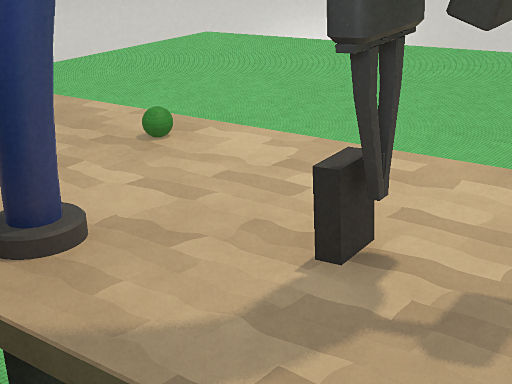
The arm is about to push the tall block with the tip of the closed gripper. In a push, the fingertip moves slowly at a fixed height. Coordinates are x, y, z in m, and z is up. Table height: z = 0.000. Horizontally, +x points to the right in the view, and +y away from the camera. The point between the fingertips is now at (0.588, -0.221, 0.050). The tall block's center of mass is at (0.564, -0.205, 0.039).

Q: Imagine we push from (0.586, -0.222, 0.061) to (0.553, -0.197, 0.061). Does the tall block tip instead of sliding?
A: Yes
